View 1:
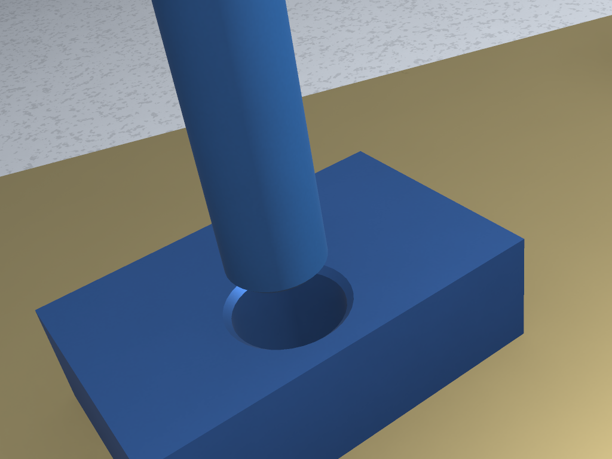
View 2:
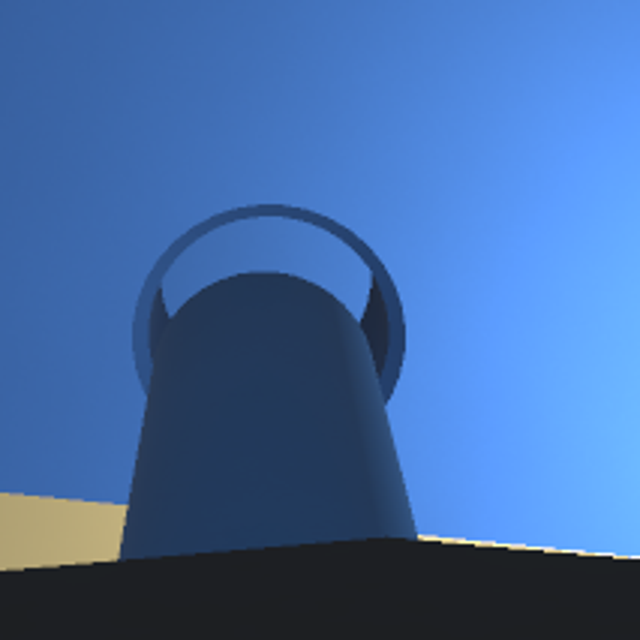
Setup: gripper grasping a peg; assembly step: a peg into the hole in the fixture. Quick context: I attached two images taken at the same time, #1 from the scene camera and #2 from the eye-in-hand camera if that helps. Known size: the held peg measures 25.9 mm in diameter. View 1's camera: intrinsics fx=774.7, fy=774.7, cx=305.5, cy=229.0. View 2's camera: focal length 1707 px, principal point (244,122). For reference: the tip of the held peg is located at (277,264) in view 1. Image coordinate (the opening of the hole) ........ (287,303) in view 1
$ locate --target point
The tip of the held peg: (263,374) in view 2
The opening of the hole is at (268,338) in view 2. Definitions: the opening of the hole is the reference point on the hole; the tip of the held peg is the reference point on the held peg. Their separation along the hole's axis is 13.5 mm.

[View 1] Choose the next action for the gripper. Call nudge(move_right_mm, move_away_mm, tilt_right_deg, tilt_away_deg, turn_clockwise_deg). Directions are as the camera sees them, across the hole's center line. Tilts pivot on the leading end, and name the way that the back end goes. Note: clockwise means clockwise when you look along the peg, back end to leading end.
nudge(0.5, 0.9, 0, 0, 0)
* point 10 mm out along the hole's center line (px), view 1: (281,272)
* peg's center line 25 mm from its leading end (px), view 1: (258,179)
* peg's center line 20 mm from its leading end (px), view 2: (265,430)
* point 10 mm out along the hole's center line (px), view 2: (270,361)
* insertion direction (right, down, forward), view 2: [0.00, -0.15, 0.99]
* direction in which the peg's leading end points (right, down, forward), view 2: [0.00, -0.15, 0.99]
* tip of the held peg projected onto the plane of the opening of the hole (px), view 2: (261,342)
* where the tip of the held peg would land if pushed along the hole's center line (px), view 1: (286,305)
